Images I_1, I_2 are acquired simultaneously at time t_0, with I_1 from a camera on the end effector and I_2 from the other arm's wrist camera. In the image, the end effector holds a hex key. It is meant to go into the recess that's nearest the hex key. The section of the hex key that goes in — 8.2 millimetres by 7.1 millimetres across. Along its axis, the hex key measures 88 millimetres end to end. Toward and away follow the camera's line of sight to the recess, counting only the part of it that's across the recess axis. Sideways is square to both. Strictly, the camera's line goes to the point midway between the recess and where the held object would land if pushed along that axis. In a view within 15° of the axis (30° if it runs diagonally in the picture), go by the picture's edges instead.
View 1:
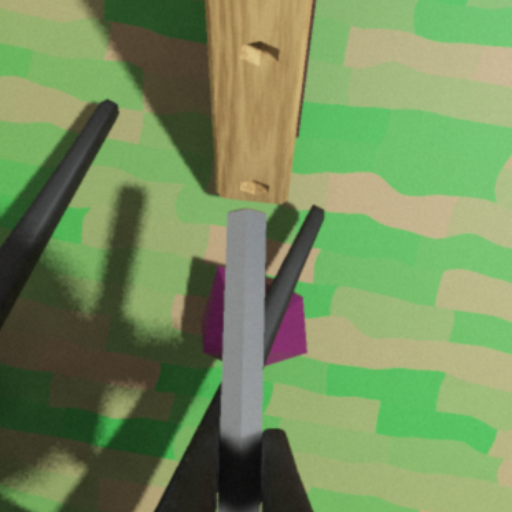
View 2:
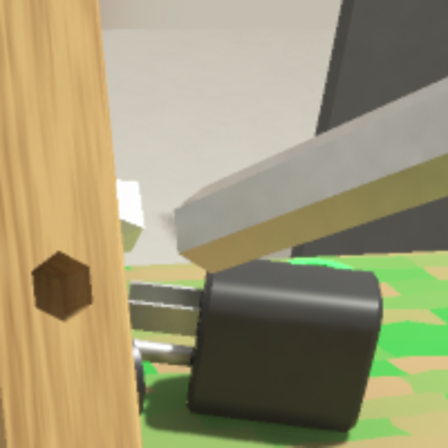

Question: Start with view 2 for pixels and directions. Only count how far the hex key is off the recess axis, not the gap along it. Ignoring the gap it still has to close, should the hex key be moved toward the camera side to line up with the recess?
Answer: Yes
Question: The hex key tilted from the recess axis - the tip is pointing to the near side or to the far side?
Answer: Near side
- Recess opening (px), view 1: (259, 53)
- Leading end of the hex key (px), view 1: (246, 215)
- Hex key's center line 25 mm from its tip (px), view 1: (243, 346)
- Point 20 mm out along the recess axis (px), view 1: (246, 146)
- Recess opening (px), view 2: (62, 287)
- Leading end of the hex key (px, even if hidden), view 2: (204, 231)
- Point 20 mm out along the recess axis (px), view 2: (130, 254)
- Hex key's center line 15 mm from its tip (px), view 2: (302, 193)
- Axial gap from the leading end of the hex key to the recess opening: 33.6 mm
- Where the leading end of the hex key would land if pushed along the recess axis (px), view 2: (75, 290)
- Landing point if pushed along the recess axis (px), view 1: (267, 56)
